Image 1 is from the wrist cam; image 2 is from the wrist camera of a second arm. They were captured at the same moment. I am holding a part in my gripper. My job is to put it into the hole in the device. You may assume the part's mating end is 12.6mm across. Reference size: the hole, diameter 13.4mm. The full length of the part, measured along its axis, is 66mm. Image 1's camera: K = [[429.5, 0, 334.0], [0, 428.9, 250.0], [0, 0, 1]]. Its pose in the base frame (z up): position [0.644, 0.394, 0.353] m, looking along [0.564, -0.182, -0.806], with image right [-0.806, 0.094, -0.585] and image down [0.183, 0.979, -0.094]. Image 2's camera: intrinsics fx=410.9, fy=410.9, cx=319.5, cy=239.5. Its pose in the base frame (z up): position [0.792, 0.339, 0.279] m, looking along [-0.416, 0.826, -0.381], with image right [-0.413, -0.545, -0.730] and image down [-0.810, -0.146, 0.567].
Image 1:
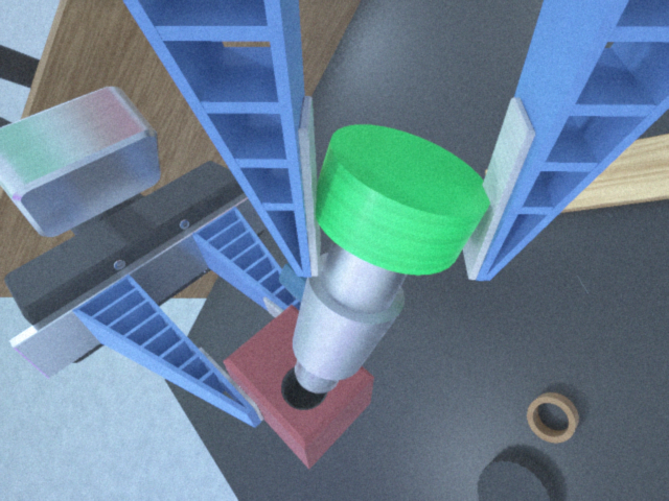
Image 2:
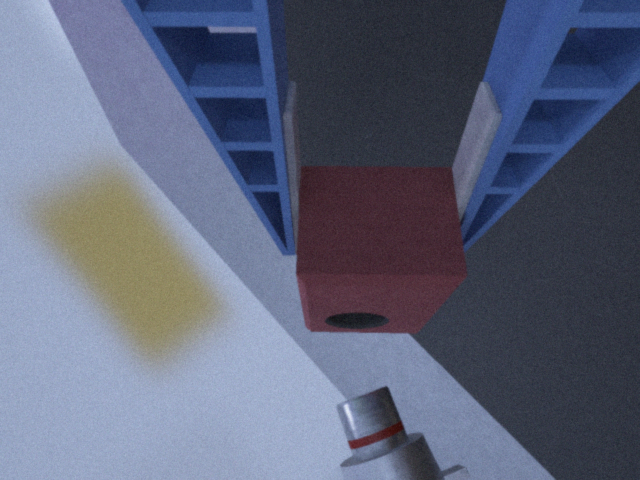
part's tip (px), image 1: (316, 373)
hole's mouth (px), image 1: (304, 386)
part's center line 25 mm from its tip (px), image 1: (343, 314)
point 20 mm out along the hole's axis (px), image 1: (300, 357)
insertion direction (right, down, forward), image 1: [0.01, 0.63, 0.77]
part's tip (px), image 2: (361, 395)
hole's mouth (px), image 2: (356, 321)
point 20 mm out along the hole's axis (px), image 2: (358, 415)
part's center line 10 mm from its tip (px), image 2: (378, 441)
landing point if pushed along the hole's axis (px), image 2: (359, 326)
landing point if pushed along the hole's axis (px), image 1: (318, 394)
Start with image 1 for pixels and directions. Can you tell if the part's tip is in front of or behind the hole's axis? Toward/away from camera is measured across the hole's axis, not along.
in front
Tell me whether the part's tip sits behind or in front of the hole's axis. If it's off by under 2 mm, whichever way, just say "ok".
in front
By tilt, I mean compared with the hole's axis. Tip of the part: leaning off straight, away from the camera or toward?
Toward
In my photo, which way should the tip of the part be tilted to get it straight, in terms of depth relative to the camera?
Away from the camera
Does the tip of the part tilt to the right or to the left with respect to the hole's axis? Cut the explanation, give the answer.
left
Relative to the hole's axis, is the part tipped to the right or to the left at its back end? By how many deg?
19° right
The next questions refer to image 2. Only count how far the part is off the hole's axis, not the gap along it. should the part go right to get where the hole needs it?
no
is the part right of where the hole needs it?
yes
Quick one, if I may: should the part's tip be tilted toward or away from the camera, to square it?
Away
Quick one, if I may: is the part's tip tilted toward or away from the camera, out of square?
Toward
